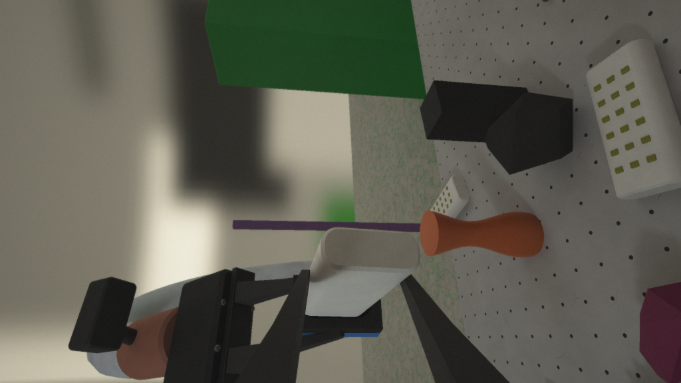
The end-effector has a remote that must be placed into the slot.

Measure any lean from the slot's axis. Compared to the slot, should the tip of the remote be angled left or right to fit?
Right.

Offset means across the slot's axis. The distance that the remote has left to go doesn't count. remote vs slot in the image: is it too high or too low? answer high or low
low

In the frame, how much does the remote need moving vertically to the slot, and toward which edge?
2.2 mm, toward the top edge

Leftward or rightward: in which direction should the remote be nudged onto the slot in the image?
Rightward
